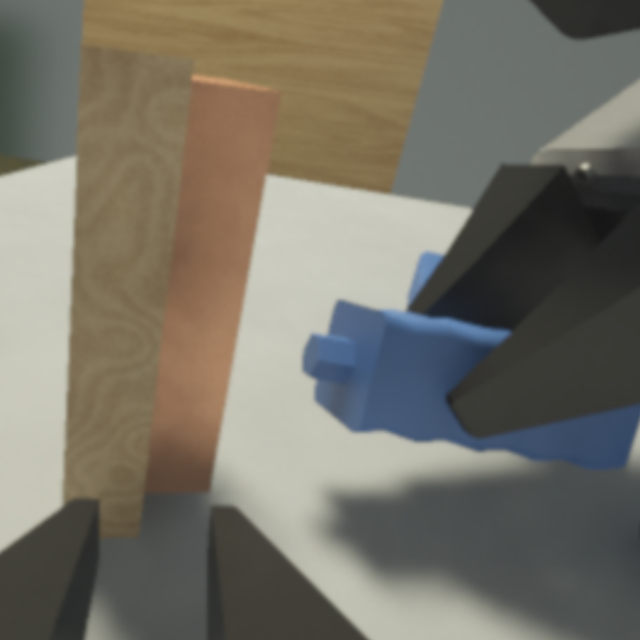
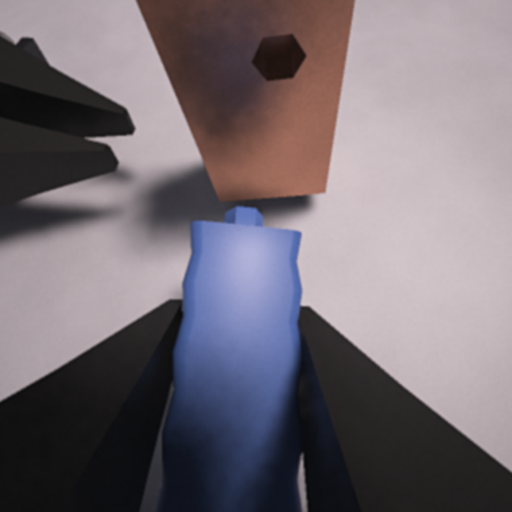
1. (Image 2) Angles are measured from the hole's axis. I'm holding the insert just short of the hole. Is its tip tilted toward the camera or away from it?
Toward the camera.
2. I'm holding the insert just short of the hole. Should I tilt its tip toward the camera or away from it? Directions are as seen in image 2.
Away from the camera.
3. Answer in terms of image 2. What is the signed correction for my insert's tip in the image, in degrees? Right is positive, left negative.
-4.3°
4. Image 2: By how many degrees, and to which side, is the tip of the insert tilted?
4.3° to the right
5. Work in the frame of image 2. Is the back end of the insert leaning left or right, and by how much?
Left, 4.3°
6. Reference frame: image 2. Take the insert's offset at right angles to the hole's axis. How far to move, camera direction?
31 mm toward the camera.
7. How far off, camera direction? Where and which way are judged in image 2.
31 mm too far from the camera.
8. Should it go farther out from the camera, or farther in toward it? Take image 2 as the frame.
Farther in toward the camera, 31 mm.
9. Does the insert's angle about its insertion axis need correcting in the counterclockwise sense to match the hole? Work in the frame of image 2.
Yes.
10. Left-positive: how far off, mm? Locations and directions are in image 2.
10 mm
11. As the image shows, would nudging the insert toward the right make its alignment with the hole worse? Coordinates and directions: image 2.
No
